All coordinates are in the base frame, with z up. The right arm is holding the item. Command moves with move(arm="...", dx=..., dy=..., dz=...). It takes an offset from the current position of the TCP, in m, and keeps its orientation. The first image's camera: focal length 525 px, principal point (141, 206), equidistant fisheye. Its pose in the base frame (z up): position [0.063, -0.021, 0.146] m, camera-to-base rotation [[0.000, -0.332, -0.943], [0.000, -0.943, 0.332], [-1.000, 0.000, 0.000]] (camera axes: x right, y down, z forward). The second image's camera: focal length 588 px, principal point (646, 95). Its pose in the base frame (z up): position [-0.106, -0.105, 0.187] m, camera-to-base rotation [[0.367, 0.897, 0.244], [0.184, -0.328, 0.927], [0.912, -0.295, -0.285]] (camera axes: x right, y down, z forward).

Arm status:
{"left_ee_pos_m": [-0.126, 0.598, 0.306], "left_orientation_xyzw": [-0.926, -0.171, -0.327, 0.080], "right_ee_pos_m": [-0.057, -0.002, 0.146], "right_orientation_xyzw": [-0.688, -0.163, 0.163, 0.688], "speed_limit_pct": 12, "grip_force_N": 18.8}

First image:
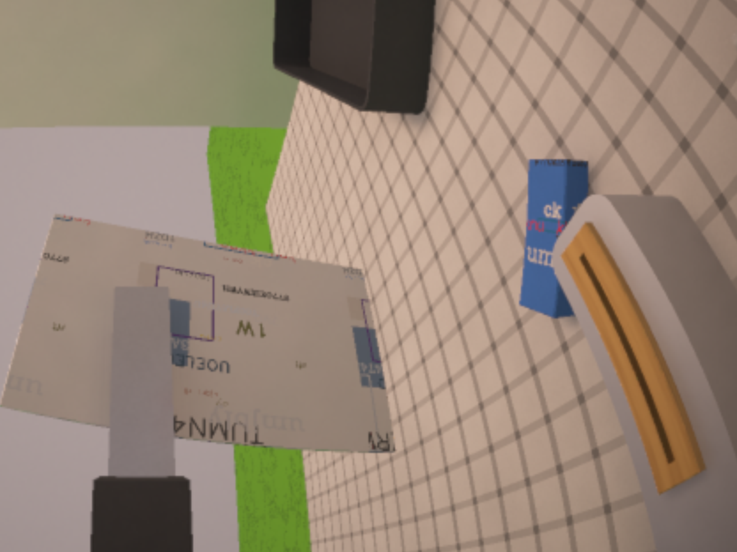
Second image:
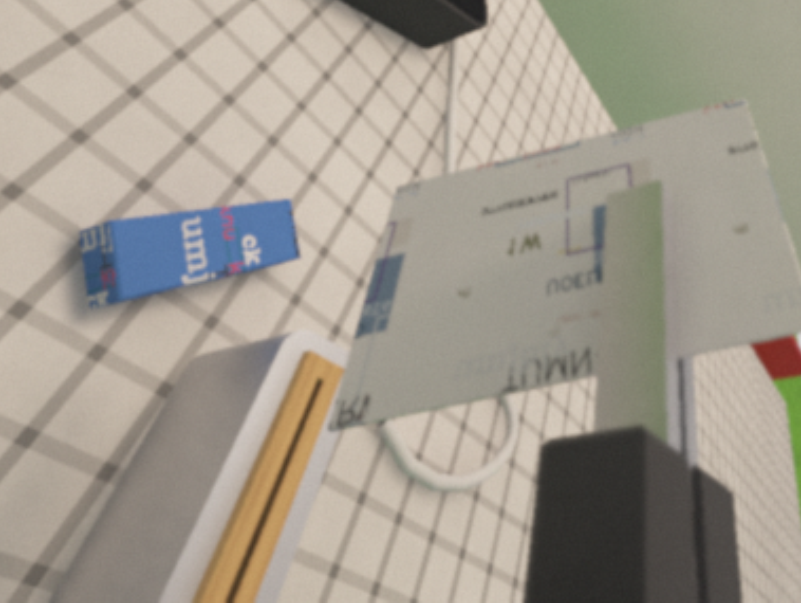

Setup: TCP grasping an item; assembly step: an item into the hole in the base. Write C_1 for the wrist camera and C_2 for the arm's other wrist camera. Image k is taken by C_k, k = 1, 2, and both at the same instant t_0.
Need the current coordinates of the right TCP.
[-0.057, -0.002, 0.146]
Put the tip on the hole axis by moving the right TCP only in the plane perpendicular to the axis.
move(arm="right", dx=0.041, dy=-0.010, dz=0.000)
